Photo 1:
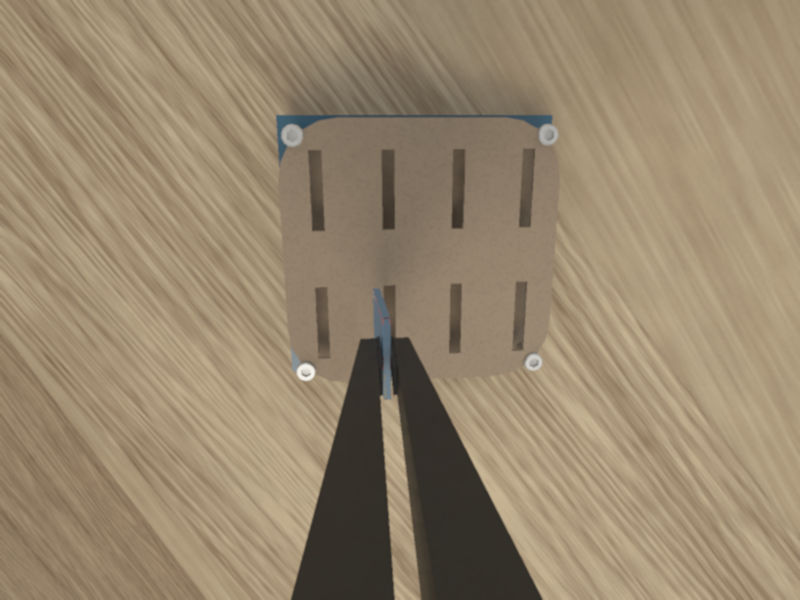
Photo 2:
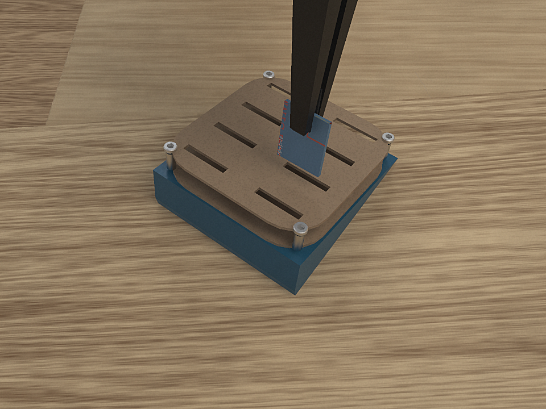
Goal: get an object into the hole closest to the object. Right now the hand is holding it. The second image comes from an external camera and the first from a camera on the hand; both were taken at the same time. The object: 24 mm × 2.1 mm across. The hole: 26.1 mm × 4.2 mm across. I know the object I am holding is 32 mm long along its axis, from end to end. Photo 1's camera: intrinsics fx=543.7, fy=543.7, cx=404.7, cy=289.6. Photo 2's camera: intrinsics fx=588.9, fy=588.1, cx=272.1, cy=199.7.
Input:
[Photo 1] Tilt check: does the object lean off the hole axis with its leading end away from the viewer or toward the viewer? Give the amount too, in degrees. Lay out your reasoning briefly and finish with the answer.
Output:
If it were straight, the object would be seen about 19° from end-on
It's seen about 19° from end-on
Its back end leans 19 - 19 = 0°
Final answer: 0°
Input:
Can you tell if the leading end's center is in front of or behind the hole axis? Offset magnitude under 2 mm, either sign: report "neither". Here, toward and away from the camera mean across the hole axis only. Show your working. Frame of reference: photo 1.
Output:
Photo 1: leading end at (376, 323), hole at (389, 321)
Photo 2: leading end at (298, 164), hole at (306, 176)
Let g be the gap along the axis, d the offset away from photo 1's camera, and s the offset to the right in photo 1
s ≈ -4.5 mm
In photo 1 it looks -0.2 mm out along the axis: 0.33 g + 0.94 d + 0.03 s = -0.2
In photo 2 it looks 4.8 mm out along the axis: 0.71 g - 0.23 d + 0.67 s = 4.8
Solving: g = 9.9 mm, d = -3.5 mm
Final answer: In front
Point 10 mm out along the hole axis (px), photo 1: (391, 331)
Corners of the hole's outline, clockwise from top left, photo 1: (383, 285), (395, 285), (396, 355), (384, 356)
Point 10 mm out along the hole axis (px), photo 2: (309, 162)
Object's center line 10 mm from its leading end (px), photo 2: (301, 148)
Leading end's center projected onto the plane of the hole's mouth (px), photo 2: (295, 179)
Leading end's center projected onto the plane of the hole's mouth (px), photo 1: (375, 314)
